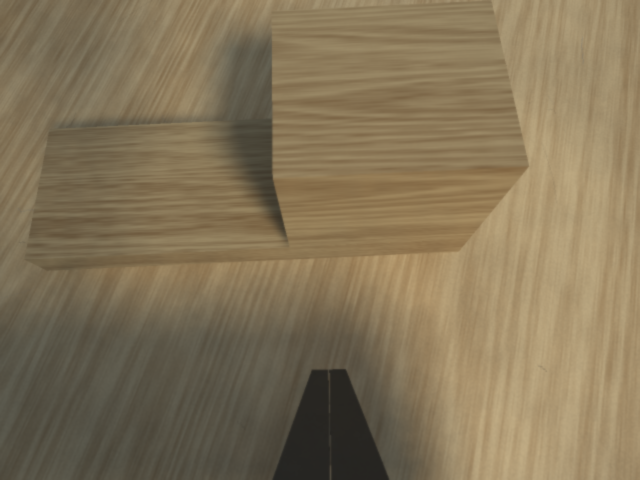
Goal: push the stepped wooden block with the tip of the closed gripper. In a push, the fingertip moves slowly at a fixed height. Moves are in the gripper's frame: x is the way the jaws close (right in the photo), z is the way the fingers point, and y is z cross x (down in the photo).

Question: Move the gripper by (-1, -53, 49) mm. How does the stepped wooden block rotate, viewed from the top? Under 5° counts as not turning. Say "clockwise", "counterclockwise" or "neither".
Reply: neither
